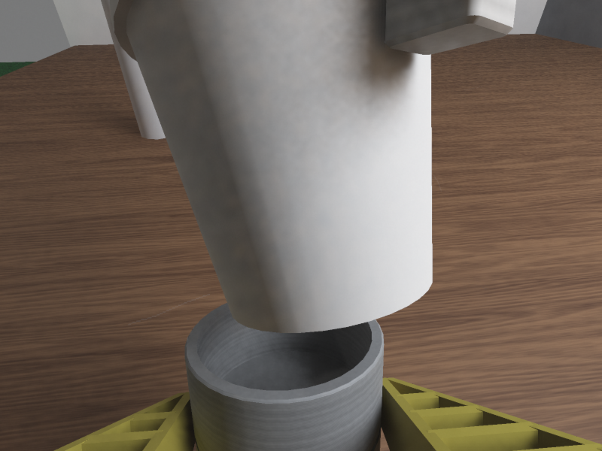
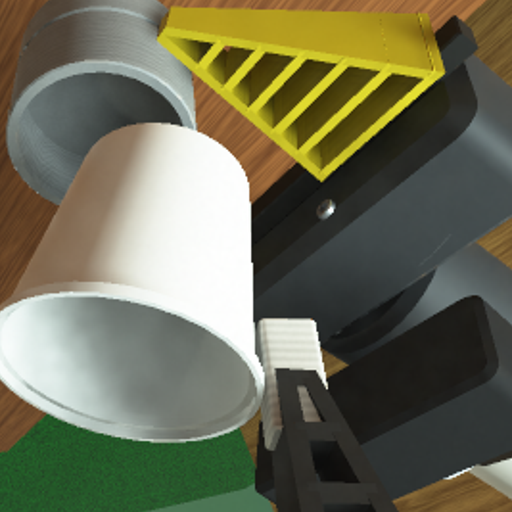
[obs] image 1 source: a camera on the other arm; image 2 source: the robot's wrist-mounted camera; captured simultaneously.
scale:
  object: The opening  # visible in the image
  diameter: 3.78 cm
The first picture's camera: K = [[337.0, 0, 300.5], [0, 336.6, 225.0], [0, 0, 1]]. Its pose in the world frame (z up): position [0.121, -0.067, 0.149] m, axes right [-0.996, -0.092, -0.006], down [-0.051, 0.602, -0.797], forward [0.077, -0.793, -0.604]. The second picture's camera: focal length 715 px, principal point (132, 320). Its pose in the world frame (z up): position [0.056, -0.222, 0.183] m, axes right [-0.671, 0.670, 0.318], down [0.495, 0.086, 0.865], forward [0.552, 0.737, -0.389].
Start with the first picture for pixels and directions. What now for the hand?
Tilt the grasped cup's back end 9.2° right and 6.4° towards the camera, pivoting on its leading end. Move the grasped cup 9 mm left and 10 mm away from the camera. Then push it straight in.

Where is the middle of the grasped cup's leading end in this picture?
(328, 285)

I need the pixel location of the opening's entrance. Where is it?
(285, 329)

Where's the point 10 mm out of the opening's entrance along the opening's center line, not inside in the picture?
(283, 287)

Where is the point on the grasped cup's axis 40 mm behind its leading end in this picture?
(285, 56)

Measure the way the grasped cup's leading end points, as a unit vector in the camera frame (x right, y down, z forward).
[0.19, 0.97, 0.13]

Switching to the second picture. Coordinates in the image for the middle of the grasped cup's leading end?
(164, 190)

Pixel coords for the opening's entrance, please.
(101, 146)

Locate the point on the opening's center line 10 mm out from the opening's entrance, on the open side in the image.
(100, 176)

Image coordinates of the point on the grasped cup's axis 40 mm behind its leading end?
(127, 349)

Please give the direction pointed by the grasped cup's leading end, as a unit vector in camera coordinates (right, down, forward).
[0.19, -0.81, 0.55]

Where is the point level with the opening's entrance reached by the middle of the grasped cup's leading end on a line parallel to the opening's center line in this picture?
(162, 144)

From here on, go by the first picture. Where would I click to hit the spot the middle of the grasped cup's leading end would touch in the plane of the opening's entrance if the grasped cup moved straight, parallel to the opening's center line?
(328, 357)
